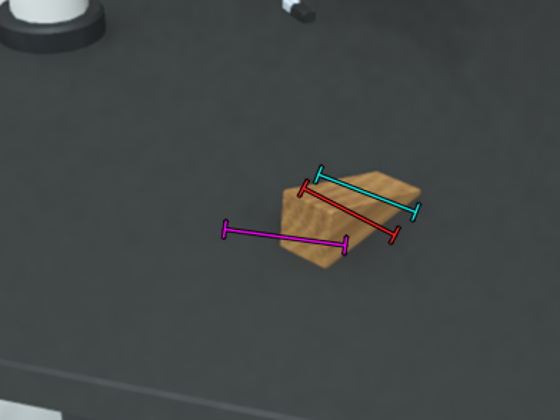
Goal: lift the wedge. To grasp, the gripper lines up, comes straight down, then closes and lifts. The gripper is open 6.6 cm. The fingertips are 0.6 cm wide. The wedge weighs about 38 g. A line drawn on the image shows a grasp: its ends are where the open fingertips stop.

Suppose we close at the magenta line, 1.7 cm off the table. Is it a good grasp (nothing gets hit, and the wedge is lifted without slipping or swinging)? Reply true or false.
false
